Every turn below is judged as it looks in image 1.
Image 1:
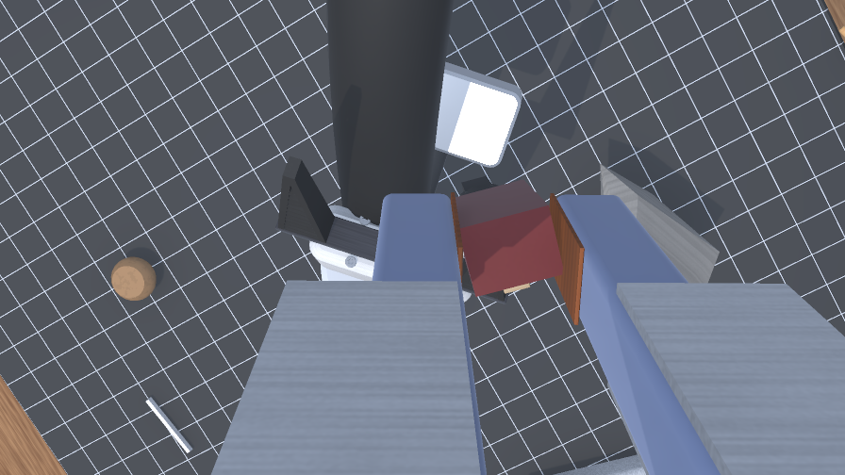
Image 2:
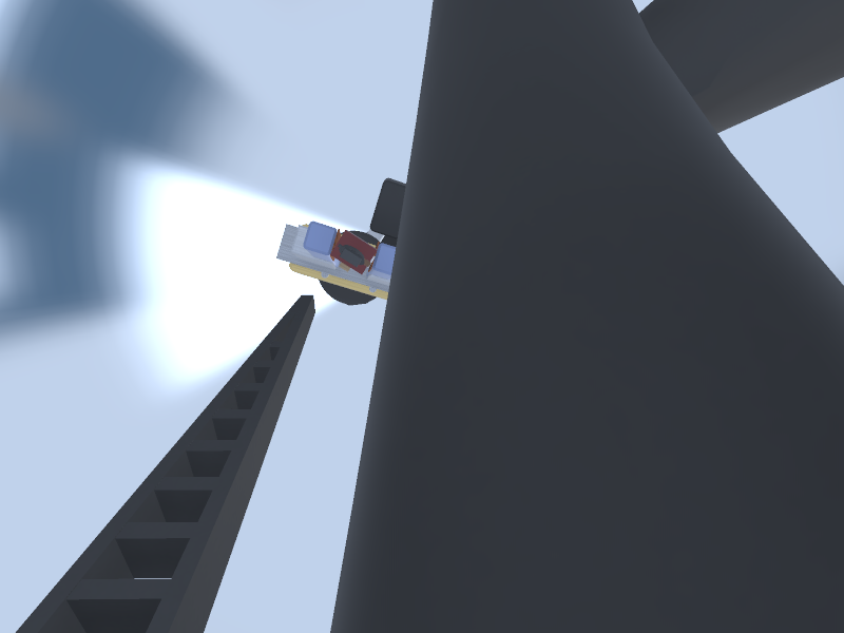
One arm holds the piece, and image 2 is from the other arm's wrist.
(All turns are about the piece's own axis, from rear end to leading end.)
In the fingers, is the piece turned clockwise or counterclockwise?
counterclockwise
